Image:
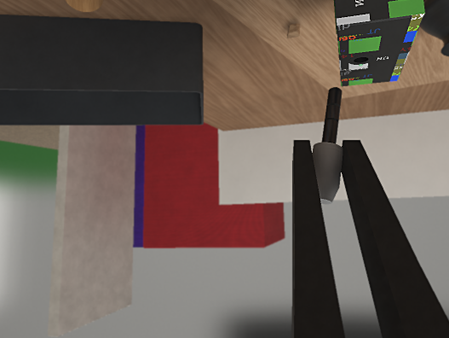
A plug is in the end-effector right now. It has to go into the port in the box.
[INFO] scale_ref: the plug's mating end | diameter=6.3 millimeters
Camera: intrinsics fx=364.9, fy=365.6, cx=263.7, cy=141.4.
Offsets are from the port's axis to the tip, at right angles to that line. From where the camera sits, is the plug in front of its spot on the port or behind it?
in front

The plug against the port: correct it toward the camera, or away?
away

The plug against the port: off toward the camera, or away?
toward the camera

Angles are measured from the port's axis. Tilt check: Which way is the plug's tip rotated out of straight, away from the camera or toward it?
The tip is rotated 15.3° away from the camera.

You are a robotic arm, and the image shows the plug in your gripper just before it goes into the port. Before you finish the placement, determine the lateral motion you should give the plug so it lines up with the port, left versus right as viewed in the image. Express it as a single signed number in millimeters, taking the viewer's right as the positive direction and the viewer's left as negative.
+12.8 mm

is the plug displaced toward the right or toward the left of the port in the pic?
toward the left

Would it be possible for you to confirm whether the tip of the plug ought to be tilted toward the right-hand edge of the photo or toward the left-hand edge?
It ought to be tilted toward the left-hand edge.

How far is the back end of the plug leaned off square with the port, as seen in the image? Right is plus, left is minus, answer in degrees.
-9.0°
